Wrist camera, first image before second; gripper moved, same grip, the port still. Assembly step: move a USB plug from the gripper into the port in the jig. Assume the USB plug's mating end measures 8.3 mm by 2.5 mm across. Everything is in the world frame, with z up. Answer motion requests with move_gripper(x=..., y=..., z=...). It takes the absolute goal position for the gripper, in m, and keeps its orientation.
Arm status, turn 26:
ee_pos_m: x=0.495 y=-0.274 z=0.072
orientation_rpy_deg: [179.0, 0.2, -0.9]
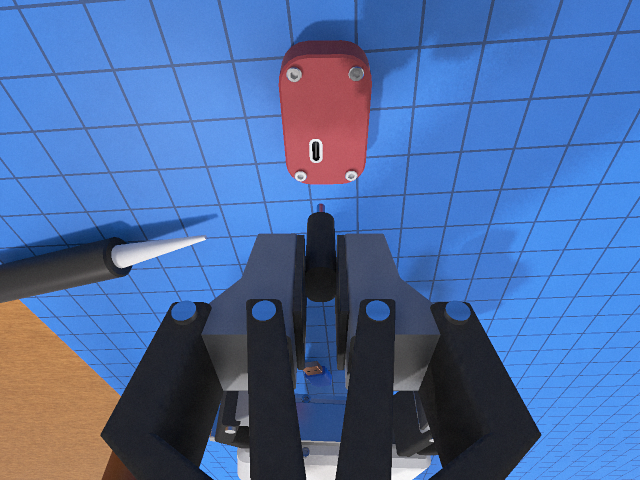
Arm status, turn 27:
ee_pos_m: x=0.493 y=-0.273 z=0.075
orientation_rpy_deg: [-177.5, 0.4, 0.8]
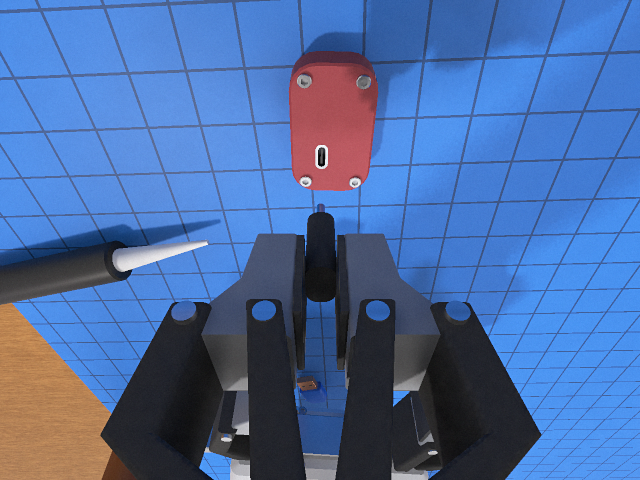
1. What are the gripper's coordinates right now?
x=0.493 y=-0.273 z=0.075

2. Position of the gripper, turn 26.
x=0.495 y=-0.274 z=0.072
